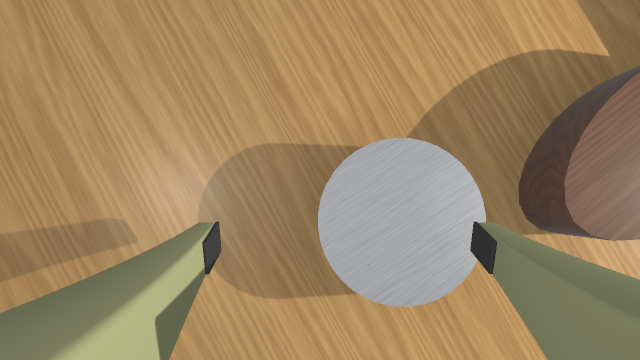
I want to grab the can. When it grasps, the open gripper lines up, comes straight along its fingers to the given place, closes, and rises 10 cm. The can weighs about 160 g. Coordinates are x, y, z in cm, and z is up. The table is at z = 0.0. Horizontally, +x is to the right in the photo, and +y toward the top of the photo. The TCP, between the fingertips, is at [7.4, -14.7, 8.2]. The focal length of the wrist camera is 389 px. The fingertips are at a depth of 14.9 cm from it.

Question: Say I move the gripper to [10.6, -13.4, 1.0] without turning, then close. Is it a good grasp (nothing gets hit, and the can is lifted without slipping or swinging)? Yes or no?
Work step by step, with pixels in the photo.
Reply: Open fingertips: [308, 203] and [476, 202]
Their height above the table: 1.0 cm
Way in: clear.
The fingers overlap it by 2.9 cm from their tips.
Width at the pads: 8.4 cm
Once gripped, the pads press on it head-on.
Weight: about 160 g
Center of mass: [395, 219]
The pads can hold that.
Answer: Yes

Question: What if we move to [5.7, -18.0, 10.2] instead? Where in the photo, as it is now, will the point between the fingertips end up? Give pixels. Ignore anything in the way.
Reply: [297, 341]

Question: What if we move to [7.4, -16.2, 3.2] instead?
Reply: [339, 256]
